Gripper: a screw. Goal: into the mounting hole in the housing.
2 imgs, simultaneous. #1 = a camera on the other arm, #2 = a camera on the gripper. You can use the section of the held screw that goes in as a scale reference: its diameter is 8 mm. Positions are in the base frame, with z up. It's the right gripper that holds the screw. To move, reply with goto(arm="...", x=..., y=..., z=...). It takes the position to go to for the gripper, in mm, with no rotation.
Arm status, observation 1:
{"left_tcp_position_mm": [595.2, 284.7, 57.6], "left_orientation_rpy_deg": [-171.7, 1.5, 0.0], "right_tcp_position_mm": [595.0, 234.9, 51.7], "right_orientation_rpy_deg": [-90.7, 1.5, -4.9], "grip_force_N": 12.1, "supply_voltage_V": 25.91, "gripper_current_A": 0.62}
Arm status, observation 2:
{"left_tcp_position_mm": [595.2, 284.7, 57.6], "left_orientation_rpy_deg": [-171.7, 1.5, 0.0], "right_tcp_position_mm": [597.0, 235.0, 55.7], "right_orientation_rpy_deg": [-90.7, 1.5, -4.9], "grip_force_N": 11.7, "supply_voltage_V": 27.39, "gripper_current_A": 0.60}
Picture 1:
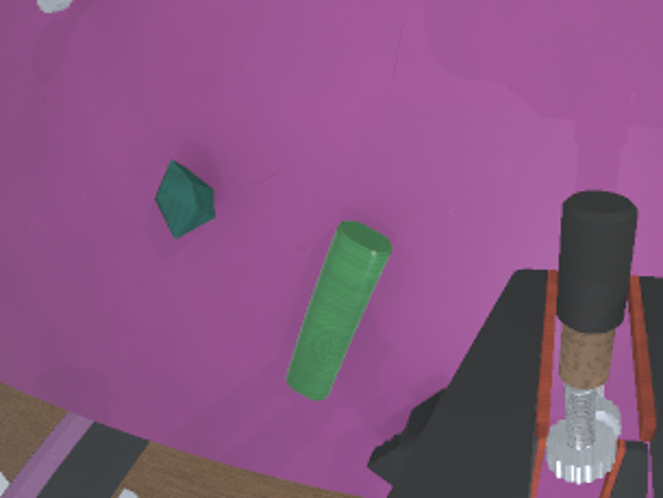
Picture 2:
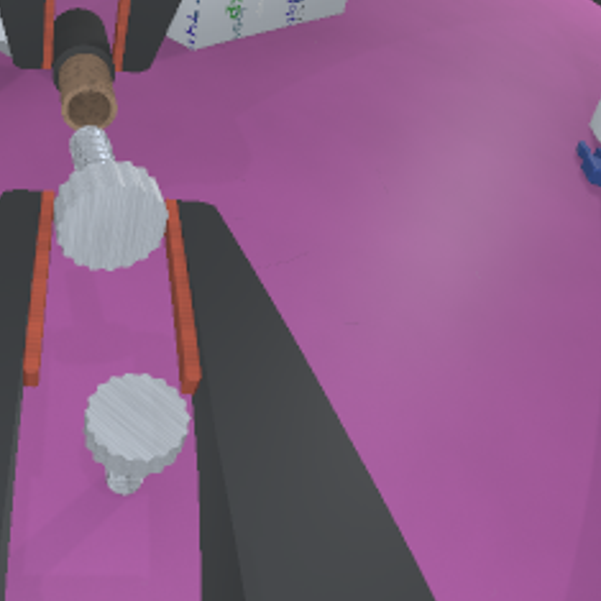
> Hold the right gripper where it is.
goto(arm="right", x=597.0, y=235.0, z=55.7)
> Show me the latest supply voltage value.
27.39 V
